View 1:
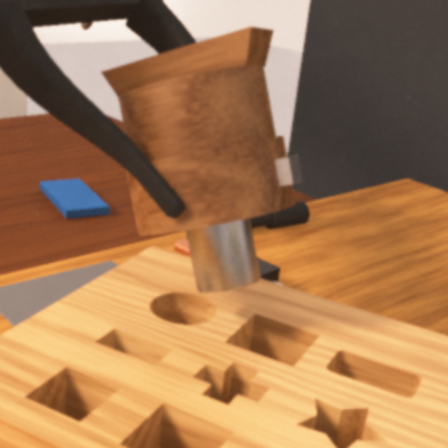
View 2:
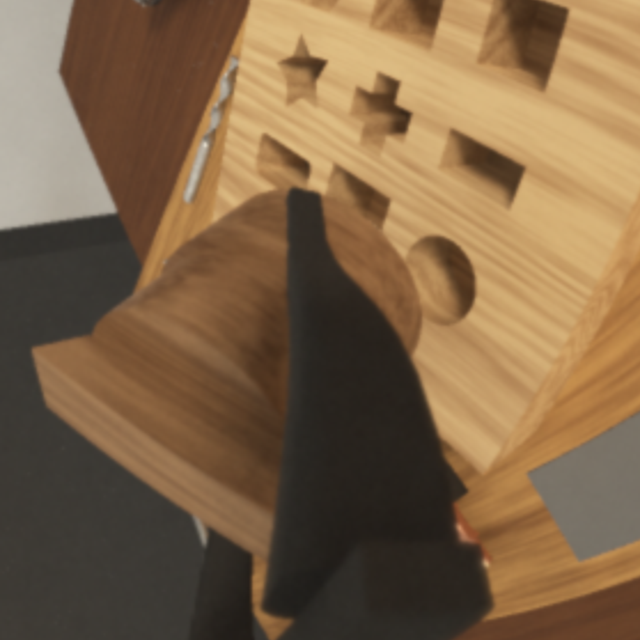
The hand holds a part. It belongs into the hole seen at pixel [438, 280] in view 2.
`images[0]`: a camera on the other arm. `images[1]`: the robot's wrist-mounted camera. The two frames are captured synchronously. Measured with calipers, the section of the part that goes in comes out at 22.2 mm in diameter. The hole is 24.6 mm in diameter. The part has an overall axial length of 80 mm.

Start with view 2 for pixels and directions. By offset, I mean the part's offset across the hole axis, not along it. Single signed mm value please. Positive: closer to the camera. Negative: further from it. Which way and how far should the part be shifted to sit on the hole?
11

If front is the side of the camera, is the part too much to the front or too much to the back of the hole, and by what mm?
Too much to the back, 11 mm.

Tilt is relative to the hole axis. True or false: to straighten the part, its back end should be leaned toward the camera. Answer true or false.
false

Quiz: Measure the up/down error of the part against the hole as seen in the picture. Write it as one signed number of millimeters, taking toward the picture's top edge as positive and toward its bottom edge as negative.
+14 mm

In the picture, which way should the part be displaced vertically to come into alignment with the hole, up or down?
Down

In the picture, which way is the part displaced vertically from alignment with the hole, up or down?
Up

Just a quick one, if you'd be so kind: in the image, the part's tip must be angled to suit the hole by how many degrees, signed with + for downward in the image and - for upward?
+21°

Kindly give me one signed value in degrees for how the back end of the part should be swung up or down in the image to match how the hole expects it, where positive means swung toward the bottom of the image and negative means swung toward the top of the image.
-21°

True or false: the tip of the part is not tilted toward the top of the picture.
False
